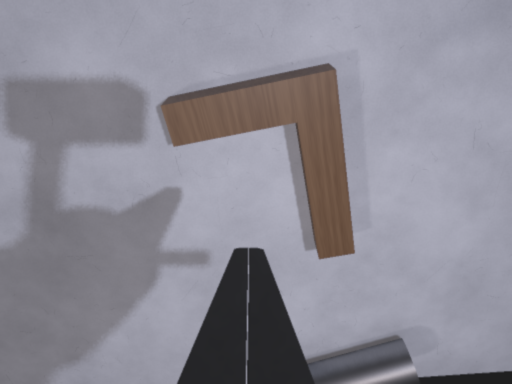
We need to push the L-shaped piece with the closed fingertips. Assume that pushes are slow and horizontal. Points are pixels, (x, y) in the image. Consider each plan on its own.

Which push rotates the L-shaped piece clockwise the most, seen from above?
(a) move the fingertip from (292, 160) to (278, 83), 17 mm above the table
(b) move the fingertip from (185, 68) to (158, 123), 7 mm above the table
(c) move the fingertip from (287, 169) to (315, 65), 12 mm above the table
(c)

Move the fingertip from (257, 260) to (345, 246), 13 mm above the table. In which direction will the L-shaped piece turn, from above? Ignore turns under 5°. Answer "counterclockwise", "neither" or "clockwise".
counterclockwise

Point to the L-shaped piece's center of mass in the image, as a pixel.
(290, 147)
